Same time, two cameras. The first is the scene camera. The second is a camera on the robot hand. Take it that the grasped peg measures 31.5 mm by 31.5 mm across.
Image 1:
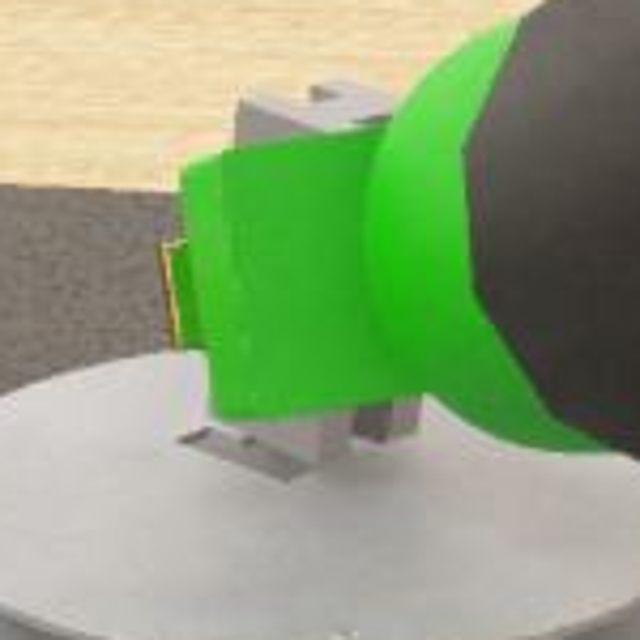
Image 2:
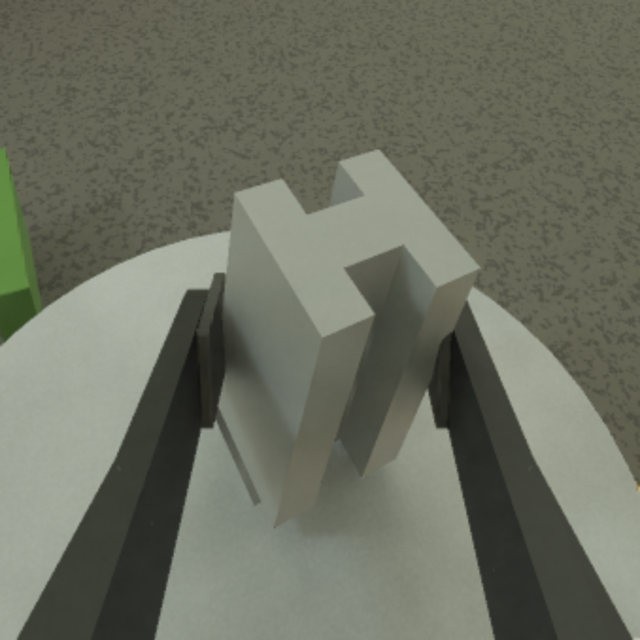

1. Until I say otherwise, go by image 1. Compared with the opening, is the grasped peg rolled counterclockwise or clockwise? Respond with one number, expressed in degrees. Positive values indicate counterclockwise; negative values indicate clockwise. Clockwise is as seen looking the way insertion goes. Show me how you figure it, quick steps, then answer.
Across its leading end, its midline runs from (257, 400) to (368, 449)
Matched to the opening, that would run from (258, 400) to (367, 449)
So it's rolled about 1° counterclockwise
Final answer: 1
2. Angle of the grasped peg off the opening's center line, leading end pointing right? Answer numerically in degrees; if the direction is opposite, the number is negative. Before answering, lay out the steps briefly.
Leading end at (312, 424)
50 mm back along its center line: (337, 196)
If it were straight, that would be at (313, 194)
The difference has a component of 24.1 px right
At about 4.94 px/mm, that's 24.1 / 4.94 = 4.9 mm
Its back end leans asin(4.9 / 50) = 6° that way, so its leading end points left
Final answer: -6
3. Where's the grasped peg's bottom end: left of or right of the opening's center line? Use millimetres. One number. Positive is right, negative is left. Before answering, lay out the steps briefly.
Leading end at (312, 424), opening at (283, 439)
Gap along the axis ≈ 6.0 mm
Pushed straight in, it lands at (311, 451)
Its miss has a component of 29.0 px right
Scale that way ≈ 4.74 px/mm
Offset = 29.0 / 4.74 = 6.1 mm
Final answer: 6.1
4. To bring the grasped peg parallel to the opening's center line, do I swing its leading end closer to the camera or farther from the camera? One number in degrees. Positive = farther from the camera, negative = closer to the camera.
0
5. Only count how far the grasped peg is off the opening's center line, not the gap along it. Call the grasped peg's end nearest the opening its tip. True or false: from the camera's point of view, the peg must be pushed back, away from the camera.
True
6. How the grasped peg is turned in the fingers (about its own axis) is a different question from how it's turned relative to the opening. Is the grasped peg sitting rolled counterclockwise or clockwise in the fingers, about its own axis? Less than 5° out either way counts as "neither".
Counterclockwise
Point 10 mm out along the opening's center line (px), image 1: (283, 395)
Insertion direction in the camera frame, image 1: [0.01, 0.91, 0.42]
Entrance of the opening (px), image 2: (287, 407)
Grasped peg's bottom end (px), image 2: (303, 426)
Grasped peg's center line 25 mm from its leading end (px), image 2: (318, 367)
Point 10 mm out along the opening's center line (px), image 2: (288, 384)
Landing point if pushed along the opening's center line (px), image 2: (302, 440)
